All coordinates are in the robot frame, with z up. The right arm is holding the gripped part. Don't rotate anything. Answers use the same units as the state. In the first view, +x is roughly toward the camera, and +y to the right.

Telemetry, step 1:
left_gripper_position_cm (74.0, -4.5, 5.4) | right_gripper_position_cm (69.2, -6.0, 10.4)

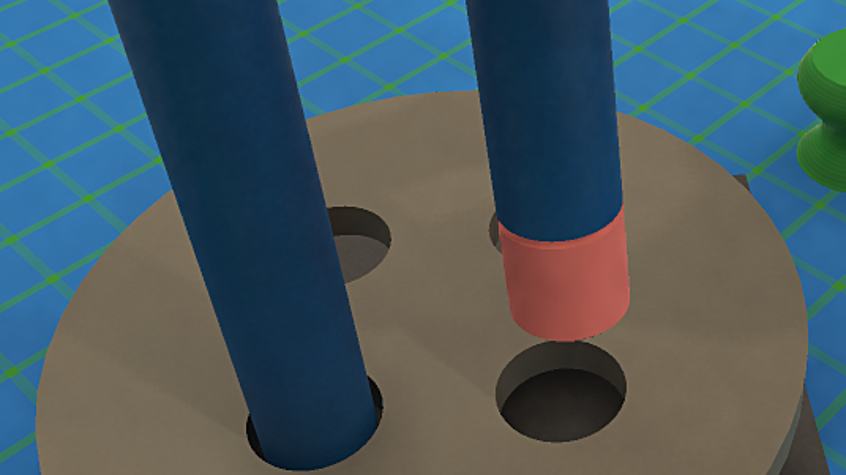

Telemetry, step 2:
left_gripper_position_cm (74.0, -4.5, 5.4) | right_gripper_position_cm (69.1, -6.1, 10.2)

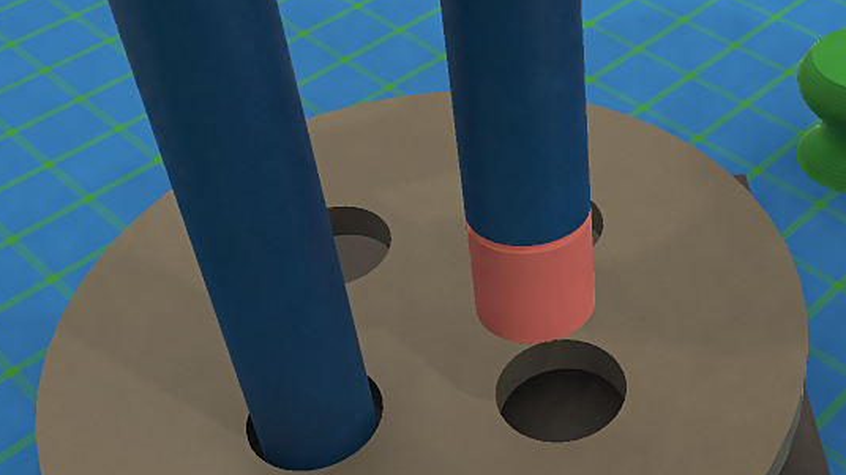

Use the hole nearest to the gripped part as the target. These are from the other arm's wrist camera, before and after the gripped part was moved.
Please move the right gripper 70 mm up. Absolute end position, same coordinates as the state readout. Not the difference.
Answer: (69.1, -6.1, 17.2)
